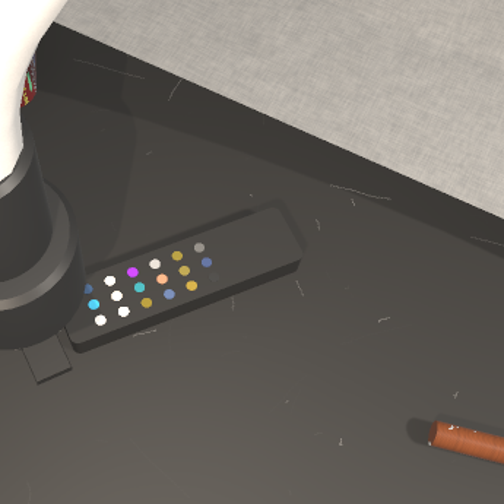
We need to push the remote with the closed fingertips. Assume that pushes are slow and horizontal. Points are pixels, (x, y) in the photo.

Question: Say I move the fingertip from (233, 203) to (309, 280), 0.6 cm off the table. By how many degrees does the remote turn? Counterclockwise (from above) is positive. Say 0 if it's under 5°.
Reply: -32
